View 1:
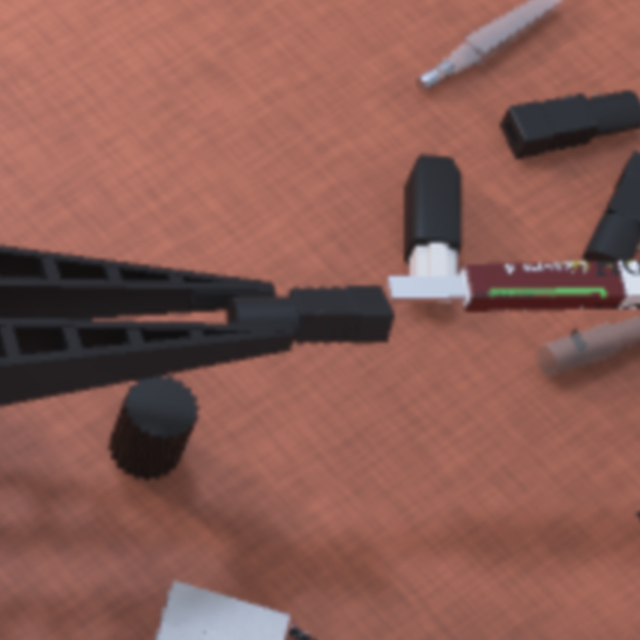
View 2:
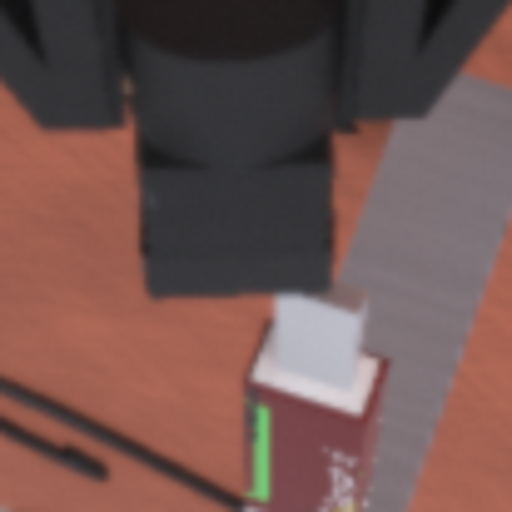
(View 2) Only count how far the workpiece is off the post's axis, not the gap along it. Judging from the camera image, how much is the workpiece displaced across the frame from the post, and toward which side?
6.5 mm toward the left

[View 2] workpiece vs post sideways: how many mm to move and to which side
6.5 mm, right

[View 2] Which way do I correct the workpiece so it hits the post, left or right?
right

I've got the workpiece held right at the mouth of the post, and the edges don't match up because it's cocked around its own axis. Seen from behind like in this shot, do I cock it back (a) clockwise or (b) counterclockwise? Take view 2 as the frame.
a

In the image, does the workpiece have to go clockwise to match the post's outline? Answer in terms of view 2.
Yes.

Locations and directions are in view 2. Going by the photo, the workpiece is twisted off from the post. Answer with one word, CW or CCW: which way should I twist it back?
CW

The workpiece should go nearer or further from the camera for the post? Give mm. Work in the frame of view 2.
Nearer, 3.1 mm.

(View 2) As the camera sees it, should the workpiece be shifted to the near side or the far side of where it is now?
the near side
